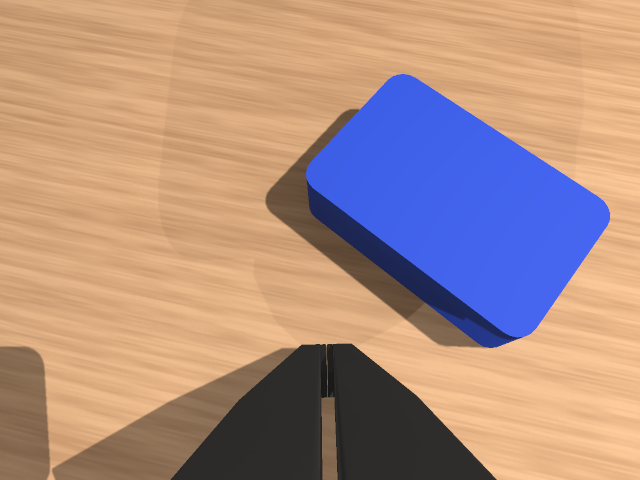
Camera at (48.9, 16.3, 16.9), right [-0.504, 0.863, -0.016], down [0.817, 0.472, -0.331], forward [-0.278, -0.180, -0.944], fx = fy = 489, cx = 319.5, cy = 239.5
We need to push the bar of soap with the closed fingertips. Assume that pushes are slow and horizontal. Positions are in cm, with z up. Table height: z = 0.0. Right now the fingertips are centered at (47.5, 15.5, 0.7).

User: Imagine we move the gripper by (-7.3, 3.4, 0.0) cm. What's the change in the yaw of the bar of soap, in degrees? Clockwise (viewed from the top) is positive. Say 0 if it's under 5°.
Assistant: -45
